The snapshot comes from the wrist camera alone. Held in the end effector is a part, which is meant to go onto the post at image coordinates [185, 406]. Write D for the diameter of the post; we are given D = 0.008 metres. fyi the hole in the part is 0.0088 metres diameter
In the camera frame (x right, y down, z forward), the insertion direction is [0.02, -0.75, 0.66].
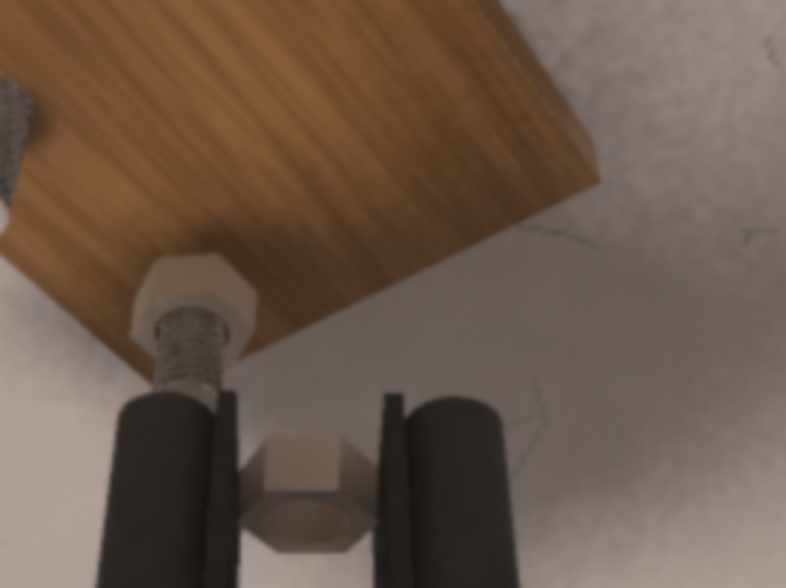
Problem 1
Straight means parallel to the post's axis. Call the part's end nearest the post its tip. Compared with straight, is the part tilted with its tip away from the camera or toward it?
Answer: It's tilted with its tip toward the camera.
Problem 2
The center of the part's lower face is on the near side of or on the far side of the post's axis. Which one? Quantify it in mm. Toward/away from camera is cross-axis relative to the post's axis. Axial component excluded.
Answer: Near side, 3 mm
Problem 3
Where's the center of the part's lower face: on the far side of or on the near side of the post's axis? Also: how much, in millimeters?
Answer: Near side, 3 mm
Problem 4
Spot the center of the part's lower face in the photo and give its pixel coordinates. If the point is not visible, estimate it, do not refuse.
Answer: x=309, y=466
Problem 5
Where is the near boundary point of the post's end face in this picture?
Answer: x=185, y=383
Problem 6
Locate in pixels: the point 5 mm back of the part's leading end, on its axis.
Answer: x=307, y=507
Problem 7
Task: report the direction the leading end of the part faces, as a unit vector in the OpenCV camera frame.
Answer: [0.04, -0.82, 0.57]
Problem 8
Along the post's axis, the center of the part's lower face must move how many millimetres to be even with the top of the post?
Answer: 11 mm
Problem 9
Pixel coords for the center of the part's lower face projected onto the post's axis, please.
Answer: x=179, y=480
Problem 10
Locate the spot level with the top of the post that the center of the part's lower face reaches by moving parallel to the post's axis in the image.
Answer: x=310, y=391
